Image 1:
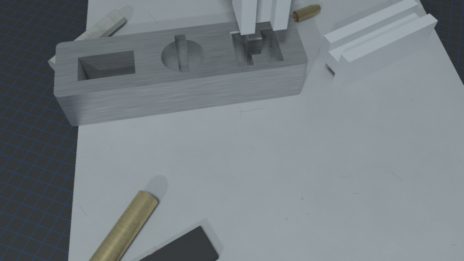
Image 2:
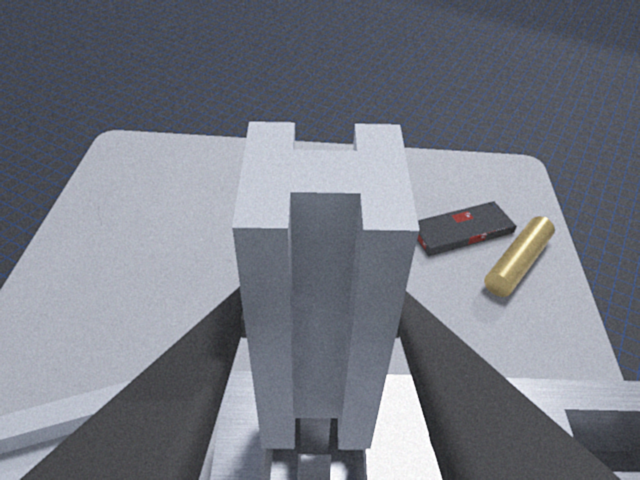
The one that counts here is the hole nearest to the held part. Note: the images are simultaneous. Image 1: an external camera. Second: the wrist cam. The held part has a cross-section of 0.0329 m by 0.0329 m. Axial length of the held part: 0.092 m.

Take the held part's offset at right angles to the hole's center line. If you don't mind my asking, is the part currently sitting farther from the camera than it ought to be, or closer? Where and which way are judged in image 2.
closer

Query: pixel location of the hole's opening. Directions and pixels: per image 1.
(257,45)

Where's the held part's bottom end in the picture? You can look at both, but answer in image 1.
(258,15)

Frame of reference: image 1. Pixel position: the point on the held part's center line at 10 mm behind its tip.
(259,5)

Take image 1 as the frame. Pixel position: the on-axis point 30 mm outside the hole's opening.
(259,16)

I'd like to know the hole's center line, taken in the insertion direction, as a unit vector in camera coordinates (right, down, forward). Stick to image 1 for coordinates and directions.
[-0.01, 0.54, 0.84]

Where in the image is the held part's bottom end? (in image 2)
(316,398)

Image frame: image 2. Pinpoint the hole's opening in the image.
(315,432)

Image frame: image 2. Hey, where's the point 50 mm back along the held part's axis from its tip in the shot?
(320,302)

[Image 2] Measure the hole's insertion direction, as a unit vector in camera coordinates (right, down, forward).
[-0.03, 0.70, 0.71]

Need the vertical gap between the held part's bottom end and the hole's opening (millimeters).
28.9 mm

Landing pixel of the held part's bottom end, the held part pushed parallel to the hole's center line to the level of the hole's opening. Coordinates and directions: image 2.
(314,437)

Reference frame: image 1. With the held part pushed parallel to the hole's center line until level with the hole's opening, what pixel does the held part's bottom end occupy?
(256,44)

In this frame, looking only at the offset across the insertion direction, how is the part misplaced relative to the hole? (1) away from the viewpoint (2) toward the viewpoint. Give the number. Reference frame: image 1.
1
